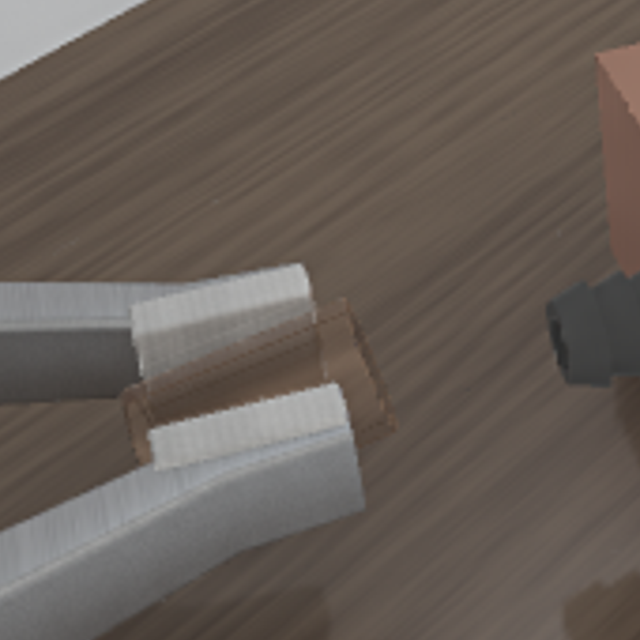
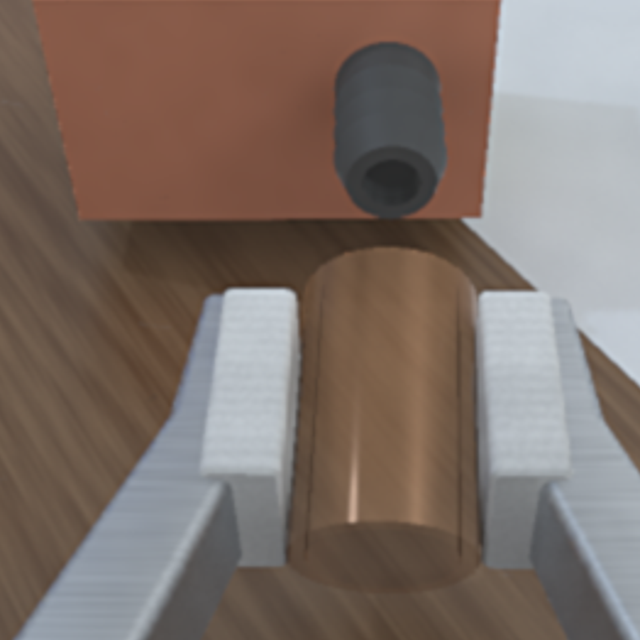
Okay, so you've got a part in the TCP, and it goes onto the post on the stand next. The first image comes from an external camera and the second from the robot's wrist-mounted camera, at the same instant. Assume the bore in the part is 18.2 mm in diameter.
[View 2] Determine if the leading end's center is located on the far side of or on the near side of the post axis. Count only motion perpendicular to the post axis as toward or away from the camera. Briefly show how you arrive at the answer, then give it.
View 2: leading end at (390, 297), post at (391, 183)
View 1: leading end at (371, 363), post at (559, 343)
Let g be the gap along the axis, d the offset away from view 2's camera, and s the offset to the right in view 2
s ≈ -0.9 mm
In view 2 it looks 14.7 mm out along the axis: 0.62 g + 0.79 d = 14.7
In view 1 it looks 29.3 mm out along the axis: 0.98 g + 0.11 d - 0.15 s = 29.3
Solving: g = 30.3 mm, d = -5.2 mm
So: Near side
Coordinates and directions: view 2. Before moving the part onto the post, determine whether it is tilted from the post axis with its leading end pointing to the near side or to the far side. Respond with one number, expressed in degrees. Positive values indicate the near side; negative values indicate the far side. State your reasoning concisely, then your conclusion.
Leading end at (390, 297)
30 mm back along its center line: (384, 508)
If it were straight, that would be at (397, 478)
The difference has a component of 34.7 px to the far side
At about 5.28 px/mm, that's 34.7 / 5.28 = 6.6 mm
Its tail end leans asin(6.6 / 30) = 13° that way, so its leading end points to the near side
So: +13
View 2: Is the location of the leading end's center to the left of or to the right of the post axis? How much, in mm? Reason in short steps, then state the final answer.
Leading end at (390, 297), post at (391, 183)
Gap along the axis ≈ 30.2 mm
Pushed straight on, it lands at (384, 157)
Its miss has a component of 6.0 px left
Scale that way ≈ 6.64 px/mm
Offset = 6.0 / 6.64 = 0.9 mm
So: 0.9 mm left
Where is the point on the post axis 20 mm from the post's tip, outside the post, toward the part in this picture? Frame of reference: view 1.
(439, 375)
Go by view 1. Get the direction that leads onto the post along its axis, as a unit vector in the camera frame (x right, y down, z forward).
[0.94, -0.21, 0.25]
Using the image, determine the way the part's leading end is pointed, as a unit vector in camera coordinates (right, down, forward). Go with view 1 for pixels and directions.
[0.92, -0.38, 0.10]
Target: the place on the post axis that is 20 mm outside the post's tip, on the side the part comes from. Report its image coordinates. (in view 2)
(395, 272)
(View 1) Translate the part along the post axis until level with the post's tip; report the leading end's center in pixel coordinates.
(554, 315)
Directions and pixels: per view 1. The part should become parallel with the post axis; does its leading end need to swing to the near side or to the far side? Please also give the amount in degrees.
10 deg to the far side
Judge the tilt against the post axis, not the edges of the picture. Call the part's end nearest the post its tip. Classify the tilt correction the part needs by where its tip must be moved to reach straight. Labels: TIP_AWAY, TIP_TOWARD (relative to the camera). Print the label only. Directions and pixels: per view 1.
TIP_AWAY
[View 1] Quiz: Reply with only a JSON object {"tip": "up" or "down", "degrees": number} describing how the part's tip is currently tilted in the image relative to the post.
{"tip": "up", "degrees": 8}
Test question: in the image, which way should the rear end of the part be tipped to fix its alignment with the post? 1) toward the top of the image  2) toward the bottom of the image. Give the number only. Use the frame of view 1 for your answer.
1
